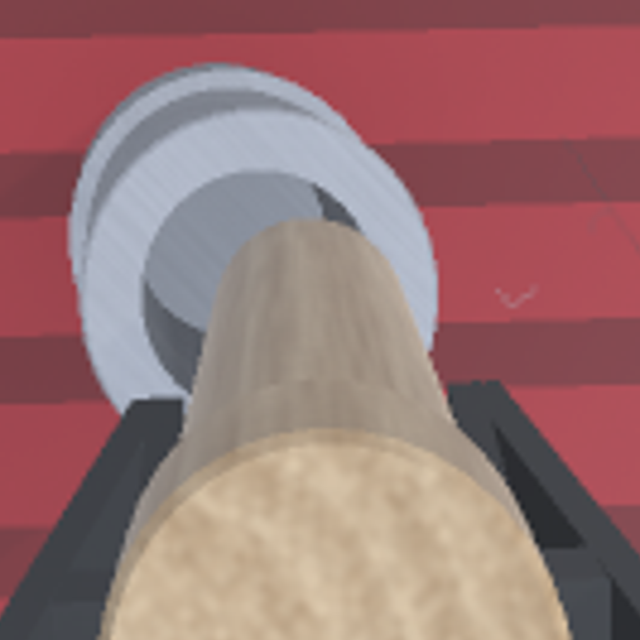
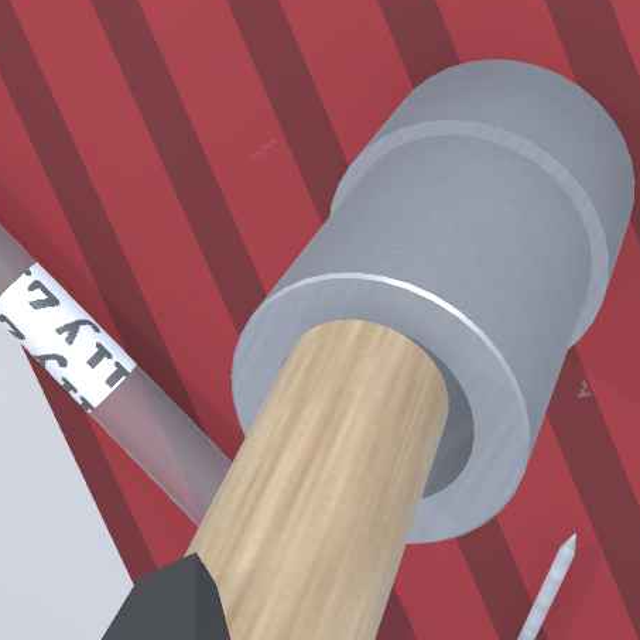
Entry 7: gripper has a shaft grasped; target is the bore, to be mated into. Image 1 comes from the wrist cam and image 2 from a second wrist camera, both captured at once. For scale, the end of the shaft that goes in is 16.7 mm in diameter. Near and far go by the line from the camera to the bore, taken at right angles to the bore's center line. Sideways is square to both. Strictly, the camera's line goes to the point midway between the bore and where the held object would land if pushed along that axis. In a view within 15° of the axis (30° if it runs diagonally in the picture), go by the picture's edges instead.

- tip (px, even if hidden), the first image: (309, 314)
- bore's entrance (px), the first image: (260, 292)
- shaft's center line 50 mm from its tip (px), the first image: (320, 475)
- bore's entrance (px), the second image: (372, 413)
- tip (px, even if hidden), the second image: (370, 378)
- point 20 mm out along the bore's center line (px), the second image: (309, 528)
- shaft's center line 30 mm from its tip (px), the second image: (282, 587)
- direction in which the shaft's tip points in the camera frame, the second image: [0.38, -0.41, 0.83]
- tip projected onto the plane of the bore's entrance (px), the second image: (372, 375)
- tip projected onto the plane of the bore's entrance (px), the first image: (308, 312)
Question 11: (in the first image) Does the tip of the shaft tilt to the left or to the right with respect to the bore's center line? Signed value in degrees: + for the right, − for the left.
+5.7
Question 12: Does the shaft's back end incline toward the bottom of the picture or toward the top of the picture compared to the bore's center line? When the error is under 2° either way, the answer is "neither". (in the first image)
neither
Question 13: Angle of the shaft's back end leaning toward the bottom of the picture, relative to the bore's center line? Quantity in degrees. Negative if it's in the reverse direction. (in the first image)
+0.5
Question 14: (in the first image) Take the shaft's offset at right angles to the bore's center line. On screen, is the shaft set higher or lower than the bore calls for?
lower
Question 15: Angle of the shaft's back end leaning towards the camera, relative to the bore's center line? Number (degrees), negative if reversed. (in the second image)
-3.6
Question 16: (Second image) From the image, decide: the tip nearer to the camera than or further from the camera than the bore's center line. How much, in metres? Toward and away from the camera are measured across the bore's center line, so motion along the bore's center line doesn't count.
nearer, 0.0042 m
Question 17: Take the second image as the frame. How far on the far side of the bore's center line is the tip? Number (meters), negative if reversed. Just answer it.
-0.0042
